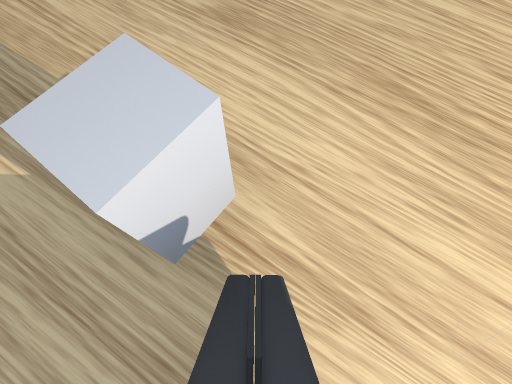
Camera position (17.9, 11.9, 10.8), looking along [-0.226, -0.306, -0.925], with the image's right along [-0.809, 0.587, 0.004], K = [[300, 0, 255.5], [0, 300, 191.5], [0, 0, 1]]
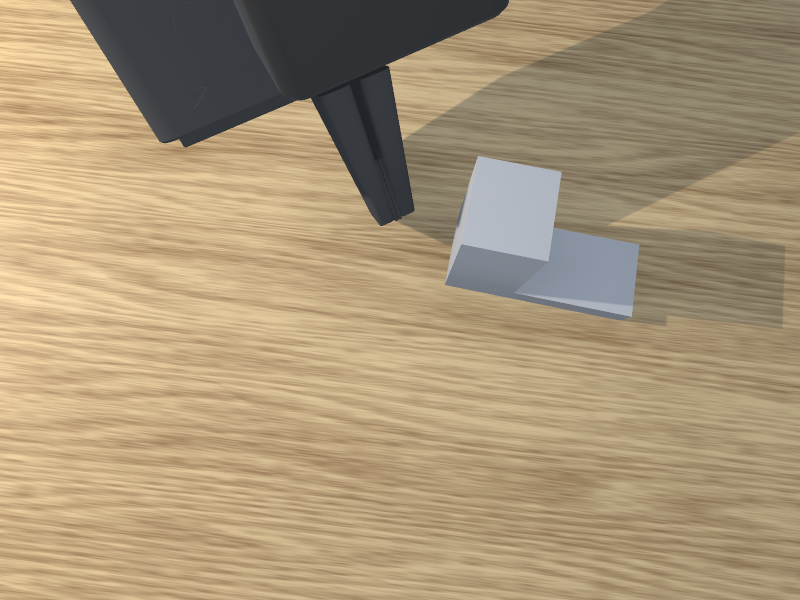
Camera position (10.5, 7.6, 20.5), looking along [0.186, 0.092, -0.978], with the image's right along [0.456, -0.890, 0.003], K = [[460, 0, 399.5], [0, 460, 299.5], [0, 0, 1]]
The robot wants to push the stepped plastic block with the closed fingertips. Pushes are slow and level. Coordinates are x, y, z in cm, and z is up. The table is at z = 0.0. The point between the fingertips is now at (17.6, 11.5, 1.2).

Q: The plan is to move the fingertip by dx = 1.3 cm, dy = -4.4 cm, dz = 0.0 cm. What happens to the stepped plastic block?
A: It slides, and turns clockwise by about 20° (seen from above).
